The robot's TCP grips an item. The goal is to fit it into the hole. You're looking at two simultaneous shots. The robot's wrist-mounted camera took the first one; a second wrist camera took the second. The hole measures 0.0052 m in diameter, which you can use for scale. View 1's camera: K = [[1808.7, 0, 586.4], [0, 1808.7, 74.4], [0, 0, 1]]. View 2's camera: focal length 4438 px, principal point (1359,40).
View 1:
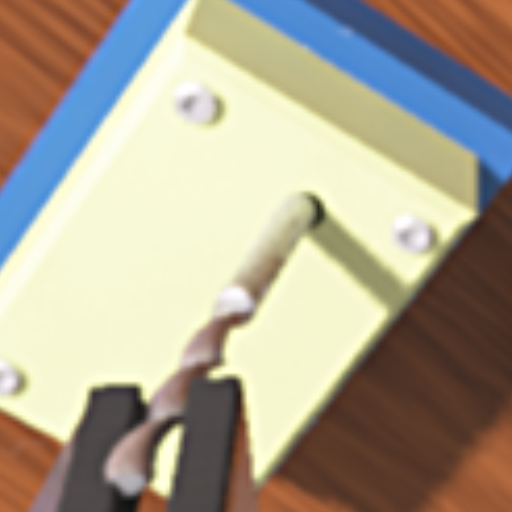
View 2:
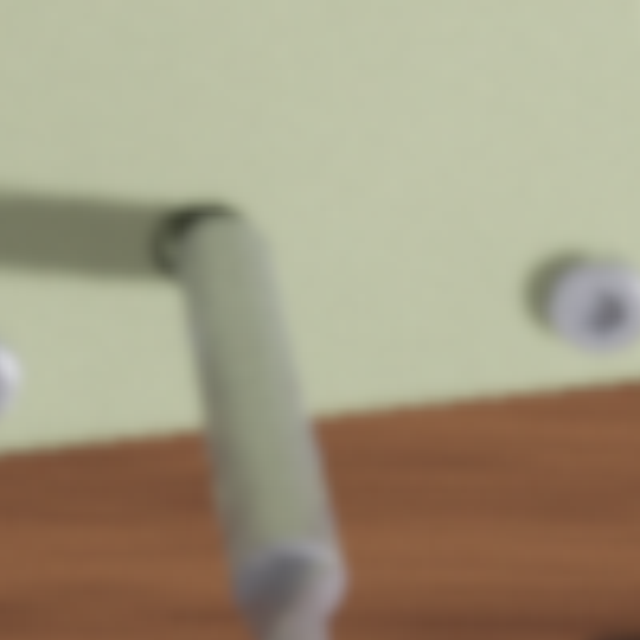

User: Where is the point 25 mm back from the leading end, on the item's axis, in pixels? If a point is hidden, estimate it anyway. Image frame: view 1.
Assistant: (244,294)

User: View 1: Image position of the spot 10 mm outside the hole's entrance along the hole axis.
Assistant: (295,252)

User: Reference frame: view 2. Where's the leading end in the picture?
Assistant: (222,253)

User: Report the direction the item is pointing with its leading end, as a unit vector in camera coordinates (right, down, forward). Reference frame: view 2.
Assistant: [-0.31, -0.44, 0.84]

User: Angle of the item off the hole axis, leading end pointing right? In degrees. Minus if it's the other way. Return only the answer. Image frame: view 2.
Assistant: -10

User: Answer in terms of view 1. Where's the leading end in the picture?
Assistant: (298,208)

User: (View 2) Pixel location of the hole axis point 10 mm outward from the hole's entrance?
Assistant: (185,355)

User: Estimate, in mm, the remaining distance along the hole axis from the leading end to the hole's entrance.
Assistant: 0.5 mm

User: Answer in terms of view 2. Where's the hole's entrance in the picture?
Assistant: (205,248)

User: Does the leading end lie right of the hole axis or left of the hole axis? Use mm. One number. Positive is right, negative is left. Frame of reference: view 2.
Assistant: 0.8

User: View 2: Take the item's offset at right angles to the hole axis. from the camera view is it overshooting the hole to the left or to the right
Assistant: to the right

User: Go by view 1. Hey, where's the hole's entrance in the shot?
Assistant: (304,210)

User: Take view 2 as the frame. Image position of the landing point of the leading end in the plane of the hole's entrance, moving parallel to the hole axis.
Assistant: (223,248)

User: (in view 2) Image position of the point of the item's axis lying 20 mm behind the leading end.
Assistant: (266,475)

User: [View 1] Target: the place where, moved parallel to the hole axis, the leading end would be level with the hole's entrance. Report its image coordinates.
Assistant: (298,206)

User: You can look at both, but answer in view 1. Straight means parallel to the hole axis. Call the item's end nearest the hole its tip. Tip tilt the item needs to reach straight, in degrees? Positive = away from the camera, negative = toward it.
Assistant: -6°

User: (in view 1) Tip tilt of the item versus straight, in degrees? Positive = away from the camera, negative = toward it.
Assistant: +6°
